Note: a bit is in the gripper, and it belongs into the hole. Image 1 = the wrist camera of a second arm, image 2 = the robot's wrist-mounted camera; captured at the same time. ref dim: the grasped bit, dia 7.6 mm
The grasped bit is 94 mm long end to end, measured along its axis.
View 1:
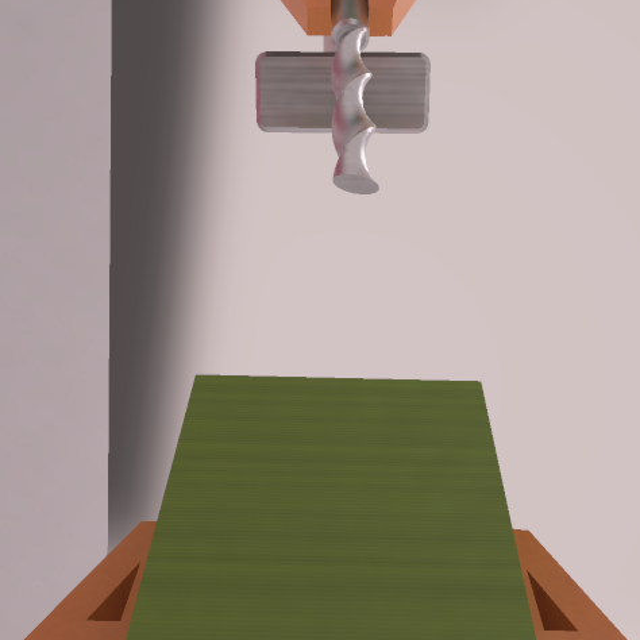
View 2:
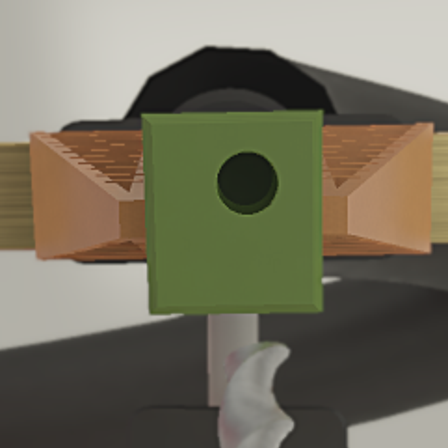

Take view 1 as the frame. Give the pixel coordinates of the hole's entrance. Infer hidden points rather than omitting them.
(354, 526)
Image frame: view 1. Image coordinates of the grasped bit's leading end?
(355, 184)
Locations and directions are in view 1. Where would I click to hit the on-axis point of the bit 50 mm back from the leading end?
(350, 42)
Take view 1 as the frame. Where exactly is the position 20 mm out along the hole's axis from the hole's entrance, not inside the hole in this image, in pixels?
(354, 423)
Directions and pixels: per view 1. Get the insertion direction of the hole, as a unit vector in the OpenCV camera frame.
[-0.01, 0.54, -0.84]
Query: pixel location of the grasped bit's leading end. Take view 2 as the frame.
(256, 357)
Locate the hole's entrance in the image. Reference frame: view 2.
(247, 183)
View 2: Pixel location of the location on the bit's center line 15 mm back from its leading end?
(256, 413)
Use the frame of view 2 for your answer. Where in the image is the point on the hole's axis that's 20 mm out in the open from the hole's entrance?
(249, 190)
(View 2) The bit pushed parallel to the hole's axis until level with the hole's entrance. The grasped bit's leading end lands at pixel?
(247, 288)
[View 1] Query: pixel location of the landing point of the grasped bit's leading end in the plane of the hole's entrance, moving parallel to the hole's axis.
(357, 405)
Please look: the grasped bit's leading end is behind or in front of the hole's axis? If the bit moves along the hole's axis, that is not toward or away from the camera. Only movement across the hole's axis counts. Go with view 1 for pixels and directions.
in front
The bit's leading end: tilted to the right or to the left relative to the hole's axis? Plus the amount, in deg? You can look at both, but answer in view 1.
right, 1°
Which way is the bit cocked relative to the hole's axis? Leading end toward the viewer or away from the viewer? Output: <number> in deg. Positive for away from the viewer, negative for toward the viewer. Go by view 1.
12
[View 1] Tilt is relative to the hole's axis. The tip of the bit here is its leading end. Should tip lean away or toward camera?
toward
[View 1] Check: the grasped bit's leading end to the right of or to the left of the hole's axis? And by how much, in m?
right, 0.0004 m
